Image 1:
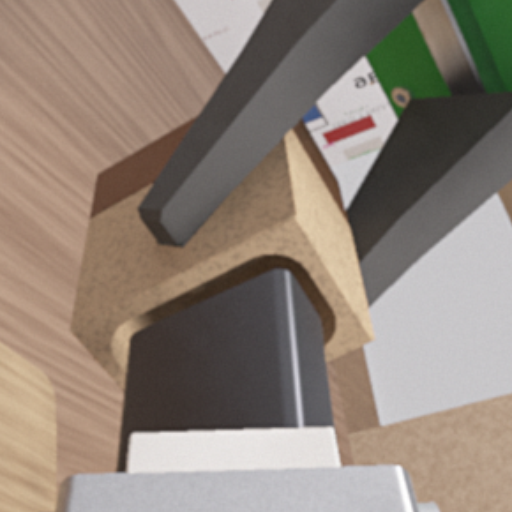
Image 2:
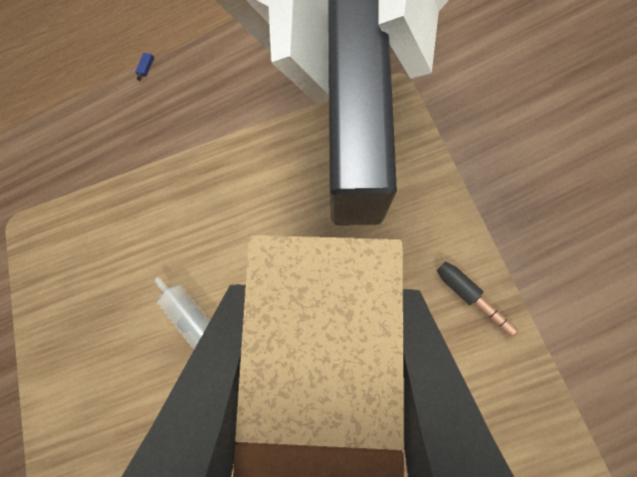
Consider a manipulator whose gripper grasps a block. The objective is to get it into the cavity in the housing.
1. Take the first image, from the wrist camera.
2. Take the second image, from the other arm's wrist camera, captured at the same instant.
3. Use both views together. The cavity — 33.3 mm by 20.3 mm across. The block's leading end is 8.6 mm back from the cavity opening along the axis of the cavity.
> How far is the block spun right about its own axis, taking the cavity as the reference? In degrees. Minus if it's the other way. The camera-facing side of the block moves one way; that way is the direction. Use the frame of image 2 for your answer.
-1
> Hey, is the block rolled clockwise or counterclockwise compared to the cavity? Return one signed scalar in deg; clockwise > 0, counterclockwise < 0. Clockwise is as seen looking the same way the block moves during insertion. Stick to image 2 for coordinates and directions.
1
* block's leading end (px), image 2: (359, 211)
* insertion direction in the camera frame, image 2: [-0.04, 0.98, -0.19]
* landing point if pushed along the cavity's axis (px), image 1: (222, 293)
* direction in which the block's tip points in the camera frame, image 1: [0.03, -0.69, 0.72]
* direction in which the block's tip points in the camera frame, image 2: [0.00, 0.97, -0.23]
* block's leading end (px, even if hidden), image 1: (223, 328)
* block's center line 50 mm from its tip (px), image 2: (354, 11)
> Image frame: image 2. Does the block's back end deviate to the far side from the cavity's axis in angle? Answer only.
yes
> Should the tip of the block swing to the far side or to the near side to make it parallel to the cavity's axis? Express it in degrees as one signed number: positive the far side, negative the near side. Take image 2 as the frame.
2
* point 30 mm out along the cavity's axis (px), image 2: (329, 125)
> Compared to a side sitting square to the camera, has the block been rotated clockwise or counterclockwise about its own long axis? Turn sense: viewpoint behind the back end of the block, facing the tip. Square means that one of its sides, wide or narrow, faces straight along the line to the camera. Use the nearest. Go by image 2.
counterclockwise
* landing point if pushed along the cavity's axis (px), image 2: (359, 251)
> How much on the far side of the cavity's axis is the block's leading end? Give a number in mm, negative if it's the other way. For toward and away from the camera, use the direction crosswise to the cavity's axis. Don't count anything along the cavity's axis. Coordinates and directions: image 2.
-3.9
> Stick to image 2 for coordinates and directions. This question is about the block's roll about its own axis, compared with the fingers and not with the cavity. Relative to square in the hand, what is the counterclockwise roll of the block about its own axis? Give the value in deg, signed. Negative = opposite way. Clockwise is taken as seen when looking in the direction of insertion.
27
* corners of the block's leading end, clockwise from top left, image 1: (131, 335), (282, 267), (318, 322), (171, 383)
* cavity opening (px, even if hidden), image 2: (325, 253)
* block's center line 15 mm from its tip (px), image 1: (224, 404)
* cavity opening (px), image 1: (222, 336)
